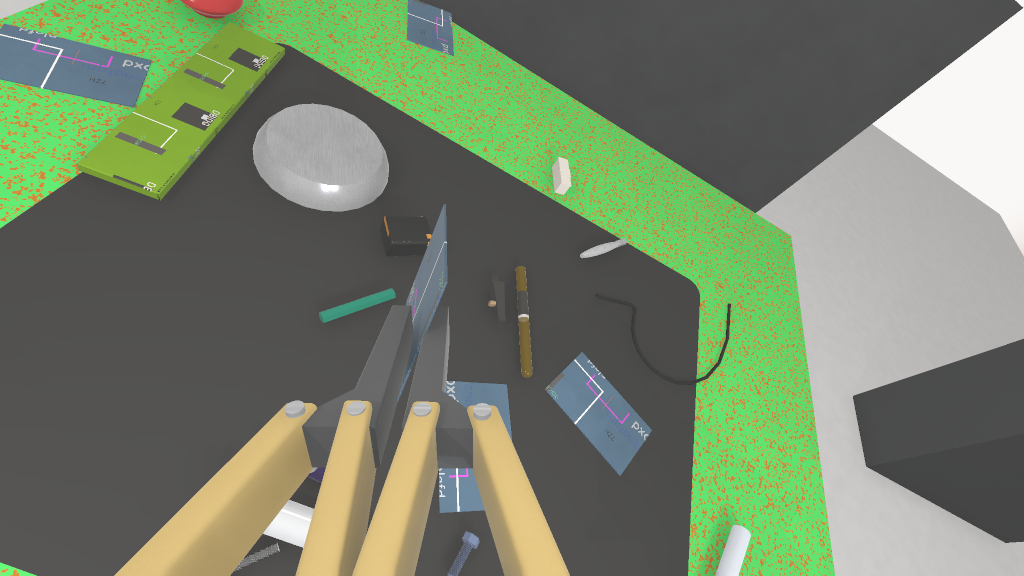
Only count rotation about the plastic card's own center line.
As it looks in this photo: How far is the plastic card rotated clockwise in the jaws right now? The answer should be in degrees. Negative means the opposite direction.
22
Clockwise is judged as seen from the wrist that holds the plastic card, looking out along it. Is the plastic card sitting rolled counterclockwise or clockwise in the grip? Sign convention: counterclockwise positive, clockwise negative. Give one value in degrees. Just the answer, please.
-22
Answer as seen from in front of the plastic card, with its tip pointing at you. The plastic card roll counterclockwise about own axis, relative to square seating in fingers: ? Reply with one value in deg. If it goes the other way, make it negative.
22
